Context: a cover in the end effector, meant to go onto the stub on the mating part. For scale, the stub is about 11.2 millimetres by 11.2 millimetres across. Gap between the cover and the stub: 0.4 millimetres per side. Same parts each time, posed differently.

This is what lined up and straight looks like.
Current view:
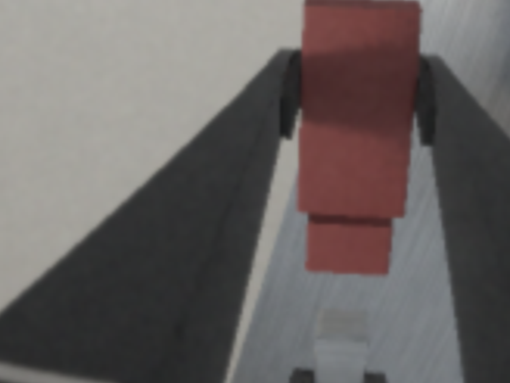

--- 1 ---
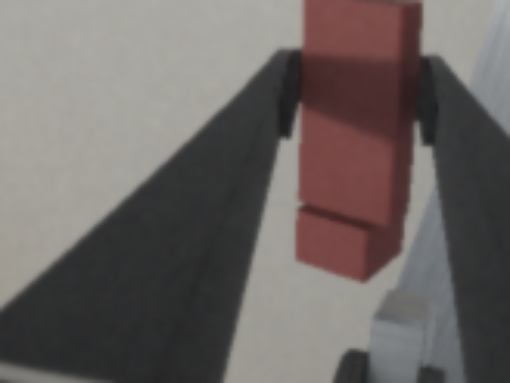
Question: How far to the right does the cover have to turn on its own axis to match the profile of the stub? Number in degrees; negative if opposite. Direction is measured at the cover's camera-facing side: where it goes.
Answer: +11

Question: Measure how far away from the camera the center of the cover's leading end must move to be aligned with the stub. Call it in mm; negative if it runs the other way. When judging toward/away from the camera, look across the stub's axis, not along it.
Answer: -3

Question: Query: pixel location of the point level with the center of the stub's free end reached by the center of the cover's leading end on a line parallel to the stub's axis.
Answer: x=346, y=291

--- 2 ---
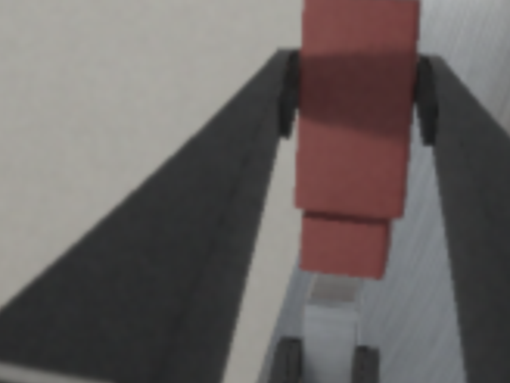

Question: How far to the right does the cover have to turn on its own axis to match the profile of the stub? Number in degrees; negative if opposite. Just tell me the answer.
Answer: +1

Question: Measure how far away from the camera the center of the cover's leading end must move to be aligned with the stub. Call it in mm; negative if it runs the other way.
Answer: +1

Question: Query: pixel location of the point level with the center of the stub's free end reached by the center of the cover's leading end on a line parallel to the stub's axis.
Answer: x=344, y=290

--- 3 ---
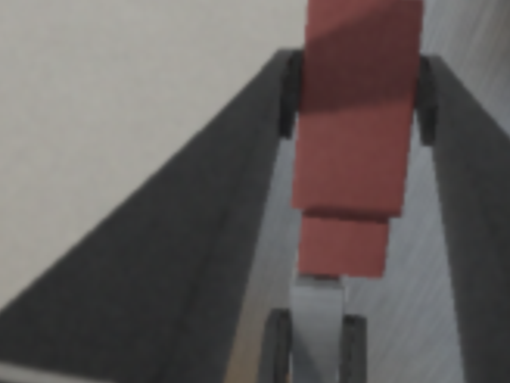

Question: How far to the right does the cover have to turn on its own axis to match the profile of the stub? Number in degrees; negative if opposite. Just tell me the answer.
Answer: -2

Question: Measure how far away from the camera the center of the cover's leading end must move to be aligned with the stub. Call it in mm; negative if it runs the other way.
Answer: +4

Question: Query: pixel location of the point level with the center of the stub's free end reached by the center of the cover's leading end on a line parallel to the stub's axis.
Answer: x=340, y=278

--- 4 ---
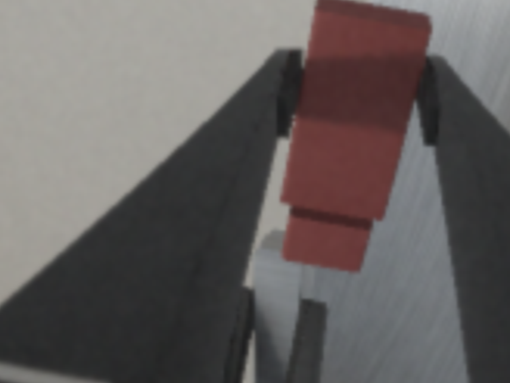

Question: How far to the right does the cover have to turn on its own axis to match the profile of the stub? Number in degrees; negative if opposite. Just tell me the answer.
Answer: -12

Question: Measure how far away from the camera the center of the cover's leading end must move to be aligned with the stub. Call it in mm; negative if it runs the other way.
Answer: +8

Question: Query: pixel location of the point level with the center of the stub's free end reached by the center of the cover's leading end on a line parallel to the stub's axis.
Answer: x=322, y=262

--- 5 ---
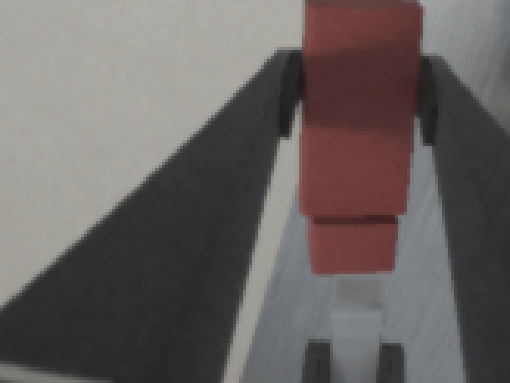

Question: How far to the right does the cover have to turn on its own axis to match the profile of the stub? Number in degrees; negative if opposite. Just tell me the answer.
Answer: -9

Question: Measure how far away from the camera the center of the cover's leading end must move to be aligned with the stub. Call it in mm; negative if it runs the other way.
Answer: +1

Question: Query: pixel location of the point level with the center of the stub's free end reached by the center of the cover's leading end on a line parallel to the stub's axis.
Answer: x=346, y=292
